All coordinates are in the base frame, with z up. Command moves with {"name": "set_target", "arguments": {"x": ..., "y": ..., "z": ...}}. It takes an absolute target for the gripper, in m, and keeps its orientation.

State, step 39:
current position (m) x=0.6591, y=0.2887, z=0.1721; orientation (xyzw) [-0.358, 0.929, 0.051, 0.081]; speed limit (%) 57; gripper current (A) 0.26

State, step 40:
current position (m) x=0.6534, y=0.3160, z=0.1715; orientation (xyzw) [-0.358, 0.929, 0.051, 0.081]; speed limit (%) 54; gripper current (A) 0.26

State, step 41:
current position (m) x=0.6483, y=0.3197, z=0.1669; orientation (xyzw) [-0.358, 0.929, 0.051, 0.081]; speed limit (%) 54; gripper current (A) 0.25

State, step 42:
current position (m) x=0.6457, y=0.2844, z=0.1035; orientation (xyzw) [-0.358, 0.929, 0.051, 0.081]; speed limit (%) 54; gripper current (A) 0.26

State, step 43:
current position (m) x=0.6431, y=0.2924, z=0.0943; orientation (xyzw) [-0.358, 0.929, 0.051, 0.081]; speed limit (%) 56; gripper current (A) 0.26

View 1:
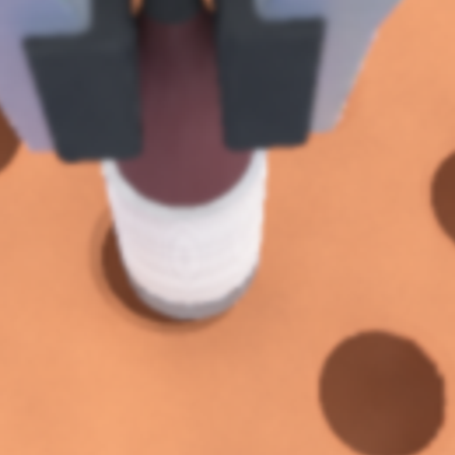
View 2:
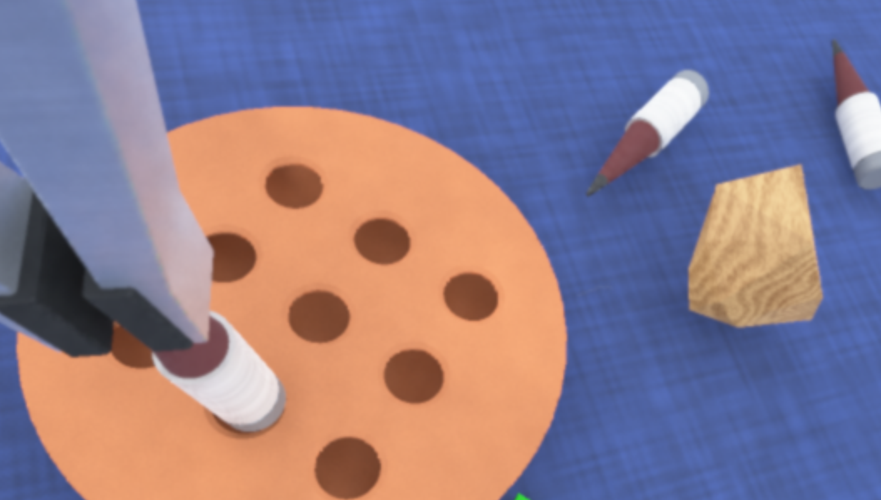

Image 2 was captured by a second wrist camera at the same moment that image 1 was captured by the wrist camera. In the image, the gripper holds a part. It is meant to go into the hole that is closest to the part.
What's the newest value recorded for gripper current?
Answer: 0.26 A

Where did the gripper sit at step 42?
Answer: x=0.6457, y=0.2844, z=0.1035
